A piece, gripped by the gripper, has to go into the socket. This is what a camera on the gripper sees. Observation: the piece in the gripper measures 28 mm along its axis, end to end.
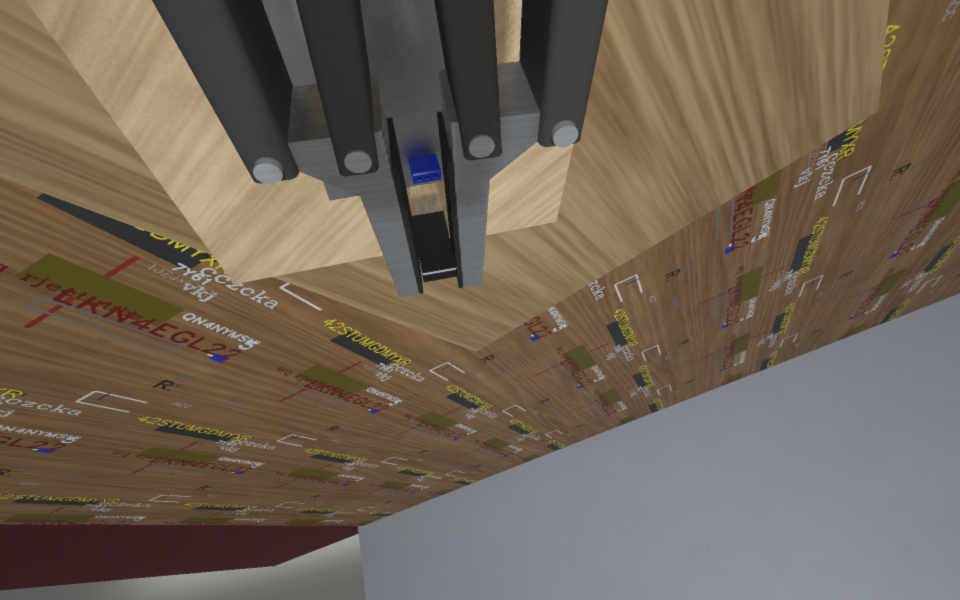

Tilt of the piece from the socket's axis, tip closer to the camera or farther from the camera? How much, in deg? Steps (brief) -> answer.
Tip at (424, 199)
20 mm back along its center line: (435, 252)
If it were straight, that would be at (440, 253)
The difference has a component of 1.8 px closer to the camera
At about 2.43 px/mm, that's 1.8 / 2.43 = 0.7 mm
Its tail end leans asin(0.7 / 20) = 2° that way, so its tip points farther from the camera
Final answer: Farther, 2 degrees
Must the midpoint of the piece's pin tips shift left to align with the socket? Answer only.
No
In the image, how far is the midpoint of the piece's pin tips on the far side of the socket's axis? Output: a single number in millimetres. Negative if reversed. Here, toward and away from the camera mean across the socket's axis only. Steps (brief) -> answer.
Tip at (424, 199), socket at (427, 177)
Gap along the axis ≈ 13.9 mm
Pushed straight in, it lands at (415, 167)
Its miss has a component of 13.5 px closer to the camera
Scale that way ≈ 2.57 px/mm
Offset = 13.5 / 2.57 = 5.3 mm
Final answer: -5.3
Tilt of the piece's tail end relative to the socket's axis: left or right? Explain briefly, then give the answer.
Tip at (424, 199)
20 mm back along its center line: (435, 252)
If it were straight, that would be at (440, 253)
The difference has a component of 4.2 px left
At about 3.86 px/mm, that's 4.2 / 3.86 = 1.1 mm
Its tail end leans asin(1.1 / 20) = 3° that way, so its tip points right
Final answer: Left
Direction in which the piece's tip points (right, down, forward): [-0.20, -0.80, 0.56]
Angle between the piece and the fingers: 89 degrees
